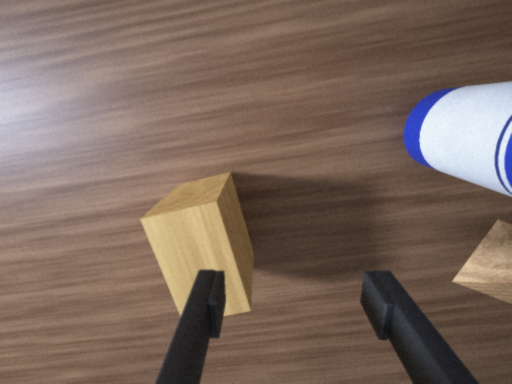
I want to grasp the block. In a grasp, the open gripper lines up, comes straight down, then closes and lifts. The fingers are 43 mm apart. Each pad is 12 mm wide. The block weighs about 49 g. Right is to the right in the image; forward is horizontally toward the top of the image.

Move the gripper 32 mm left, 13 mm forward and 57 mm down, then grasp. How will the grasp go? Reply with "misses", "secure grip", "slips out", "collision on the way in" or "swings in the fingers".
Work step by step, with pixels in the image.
Open fingertips: (177, 192) and (261, 192)
Their height above the table: 16 mm
Way in: a finger hits the block at (149, 229).
Answer: collision on the way in

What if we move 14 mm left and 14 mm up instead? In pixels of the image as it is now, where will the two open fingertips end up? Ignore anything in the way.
(166, 319) and (327, 320)

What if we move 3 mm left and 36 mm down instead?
(228, 234) and (324, 234)

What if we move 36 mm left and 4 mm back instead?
(116, 295) and (247, 296)

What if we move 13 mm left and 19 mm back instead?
(188, 332) and (314, 333)
